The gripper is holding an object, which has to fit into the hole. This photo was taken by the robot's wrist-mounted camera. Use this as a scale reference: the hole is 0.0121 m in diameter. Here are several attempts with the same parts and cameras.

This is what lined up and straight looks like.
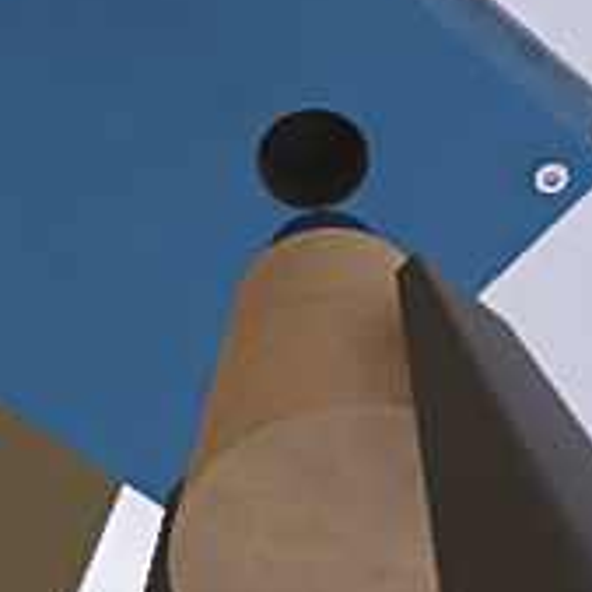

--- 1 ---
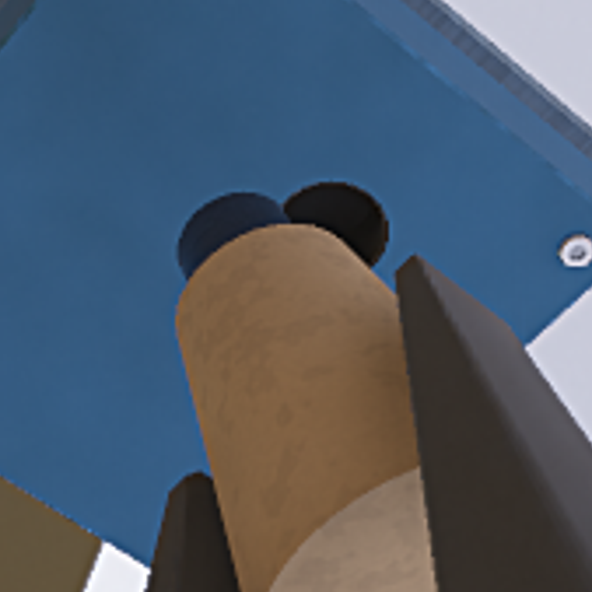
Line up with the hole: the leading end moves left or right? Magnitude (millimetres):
right, 10.4 mm
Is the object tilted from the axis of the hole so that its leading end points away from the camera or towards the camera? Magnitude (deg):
towards, 11.2°
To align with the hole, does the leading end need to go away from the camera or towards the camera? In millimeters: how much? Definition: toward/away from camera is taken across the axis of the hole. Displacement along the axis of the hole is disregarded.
away, 8.5 mm
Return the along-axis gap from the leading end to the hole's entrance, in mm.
14.5 mm
